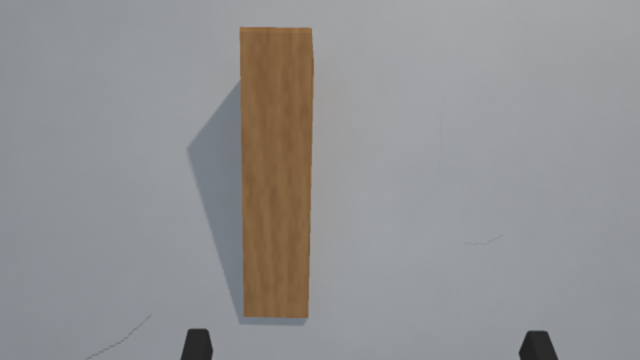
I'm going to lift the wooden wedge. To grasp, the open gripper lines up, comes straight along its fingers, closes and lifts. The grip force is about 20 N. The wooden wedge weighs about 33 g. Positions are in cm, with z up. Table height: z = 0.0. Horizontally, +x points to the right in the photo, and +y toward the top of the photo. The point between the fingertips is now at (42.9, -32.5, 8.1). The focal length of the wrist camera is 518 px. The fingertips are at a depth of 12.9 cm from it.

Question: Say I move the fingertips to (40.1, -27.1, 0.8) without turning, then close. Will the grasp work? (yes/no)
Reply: yes

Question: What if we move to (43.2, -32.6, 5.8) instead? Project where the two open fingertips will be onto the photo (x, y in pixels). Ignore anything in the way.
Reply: (239, 328) and (502, 329)
